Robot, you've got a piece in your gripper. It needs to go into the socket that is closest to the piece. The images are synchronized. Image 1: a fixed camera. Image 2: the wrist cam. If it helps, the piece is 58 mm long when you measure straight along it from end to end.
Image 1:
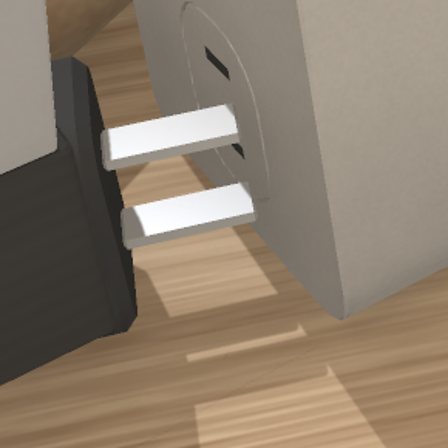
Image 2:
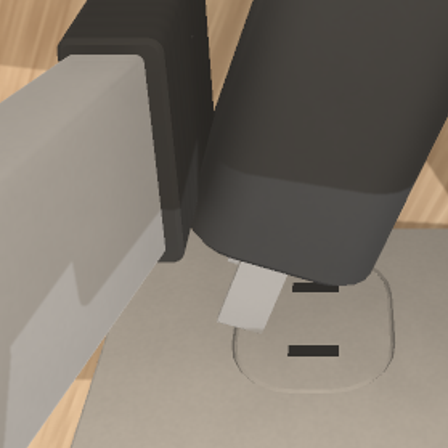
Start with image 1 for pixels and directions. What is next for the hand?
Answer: Tilt the piece's back end 12 deg down in the image and 17 deg closer to the camera, pivoting on its leading end. Move the piece 8.0 mm up in the image and 6.5 mm farther from the camera. Then slide it straight in.
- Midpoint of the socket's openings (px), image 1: (224, 102)
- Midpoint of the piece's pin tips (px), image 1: (246, 161)
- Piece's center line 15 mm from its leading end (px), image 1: (127, 187)
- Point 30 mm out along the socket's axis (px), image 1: (5, 198)
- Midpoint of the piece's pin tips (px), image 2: (243, 294)
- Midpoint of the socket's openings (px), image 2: (314, 317)
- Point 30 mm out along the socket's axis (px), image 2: (311, 134)
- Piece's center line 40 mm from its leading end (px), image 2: (342, 54)
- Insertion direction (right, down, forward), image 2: [0.00, 0.88, 0.47]
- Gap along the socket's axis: 2.3 mm
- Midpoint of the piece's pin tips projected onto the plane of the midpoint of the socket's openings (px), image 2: (244, 306)
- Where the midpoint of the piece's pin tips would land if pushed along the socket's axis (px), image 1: (262, 154)
